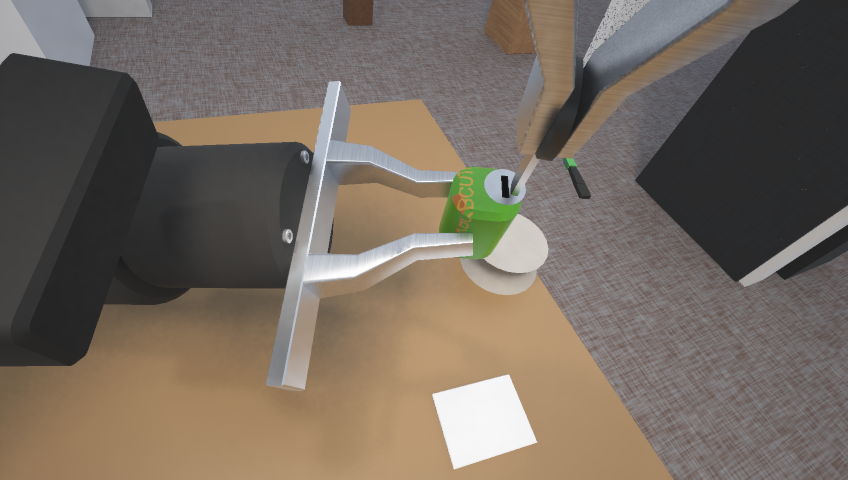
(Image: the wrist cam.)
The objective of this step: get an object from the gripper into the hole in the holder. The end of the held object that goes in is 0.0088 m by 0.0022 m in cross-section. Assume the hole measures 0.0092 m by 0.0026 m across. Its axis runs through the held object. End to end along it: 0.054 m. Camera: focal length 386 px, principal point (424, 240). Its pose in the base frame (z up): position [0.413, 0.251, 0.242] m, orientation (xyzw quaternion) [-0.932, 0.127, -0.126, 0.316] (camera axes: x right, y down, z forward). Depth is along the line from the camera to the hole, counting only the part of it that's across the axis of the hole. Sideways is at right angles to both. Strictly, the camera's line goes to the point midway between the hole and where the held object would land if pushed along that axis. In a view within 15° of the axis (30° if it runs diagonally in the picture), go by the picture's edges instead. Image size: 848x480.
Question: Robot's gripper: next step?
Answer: Tilt the object's rear end 10° away from the camera, pivoting on its tip. Twist it 9° counterclockwise, as seen from its rear end. Shift the object 2.8 mm left. Then guide it straight in.
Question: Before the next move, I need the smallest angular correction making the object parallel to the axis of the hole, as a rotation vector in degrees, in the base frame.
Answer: [-7, 7, 1]
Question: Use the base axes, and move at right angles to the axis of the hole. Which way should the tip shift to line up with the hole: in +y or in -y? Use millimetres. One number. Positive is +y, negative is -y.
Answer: 2.0
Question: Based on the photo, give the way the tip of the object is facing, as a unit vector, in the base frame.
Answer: [0.25, 0.32, -0.92]
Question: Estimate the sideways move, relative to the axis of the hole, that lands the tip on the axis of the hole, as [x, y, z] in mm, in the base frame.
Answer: [-1.9, 2.0, 0.2]
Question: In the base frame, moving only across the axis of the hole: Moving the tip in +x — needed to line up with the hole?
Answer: No
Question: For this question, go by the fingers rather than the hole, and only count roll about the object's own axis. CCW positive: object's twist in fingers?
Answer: -8°
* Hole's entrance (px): (505, 186)
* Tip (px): (513, 187)
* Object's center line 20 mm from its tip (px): (529, 158)
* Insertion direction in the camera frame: [-0.10, 0.43, 0.90]
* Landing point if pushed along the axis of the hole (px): (512, 190)
